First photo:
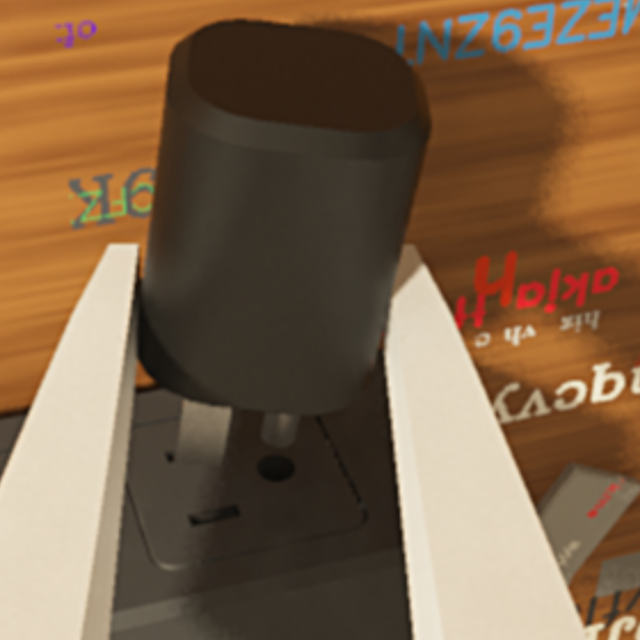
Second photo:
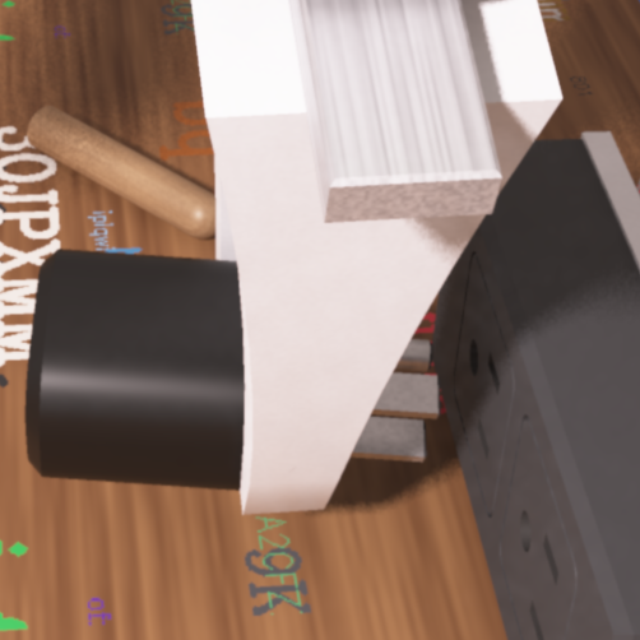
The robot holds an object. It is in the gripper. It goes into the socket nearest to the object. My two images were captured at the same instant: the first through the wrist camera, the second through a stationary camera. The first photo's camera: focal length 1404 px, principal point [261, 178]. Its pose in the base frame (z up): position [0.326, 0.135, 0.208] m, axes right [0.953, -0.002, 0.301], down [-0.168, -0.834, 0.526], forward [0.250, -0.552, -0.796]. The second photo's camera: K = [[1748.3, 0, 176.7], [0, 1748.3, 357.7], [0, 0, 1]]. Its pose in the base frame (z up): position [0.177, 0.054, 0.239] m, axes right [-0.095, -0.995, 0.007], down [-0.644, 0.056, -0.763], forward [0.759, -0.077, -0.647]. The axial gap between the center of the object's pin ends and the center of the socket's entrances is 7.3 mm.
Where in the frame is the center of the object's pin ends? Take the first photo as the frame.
[236, 433]
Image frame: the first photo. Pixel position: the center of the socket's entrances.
[236, 476]
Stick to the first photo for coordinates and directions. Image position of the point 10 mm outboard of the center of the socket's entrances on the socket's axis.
[238, 423]
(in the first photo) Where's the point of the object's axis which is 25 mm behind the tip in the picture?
[261, 294]
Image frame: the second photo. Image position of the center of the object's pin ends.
[431, 389]
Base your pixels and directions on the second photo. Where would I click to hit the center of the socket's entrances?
[481, 383]
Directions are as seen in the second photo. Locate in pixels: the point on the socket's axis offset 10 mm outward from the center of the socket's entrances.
[414, 385]
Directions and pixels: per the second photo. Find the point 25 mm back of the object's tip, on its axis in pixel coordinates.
[262, 378]
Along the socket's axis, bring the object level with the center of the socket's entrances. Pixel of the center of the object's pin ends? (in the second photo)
[480, 387]
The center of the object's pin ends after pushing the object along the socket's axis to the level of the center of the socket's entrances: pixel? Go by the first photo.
[235, 471]
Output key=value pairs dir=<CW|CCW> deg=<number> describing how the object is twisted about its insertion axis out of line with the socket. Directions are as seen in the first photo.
dir=CW deg=18
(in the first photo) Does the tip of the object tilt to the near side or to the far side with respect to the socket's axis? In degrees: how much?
1° to the far side
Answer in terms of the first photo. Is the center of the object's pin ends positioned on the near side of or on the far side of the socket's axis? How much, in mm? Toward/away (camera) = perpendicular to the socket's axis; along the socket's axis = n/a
1 mm to the far side
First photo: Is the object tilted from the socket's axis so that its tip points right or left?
Left
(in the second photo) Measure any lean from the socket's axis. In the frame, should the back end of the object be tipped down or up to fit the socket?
down
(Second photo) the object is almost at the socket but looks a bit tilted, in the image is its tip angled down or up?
its tip is angled down.
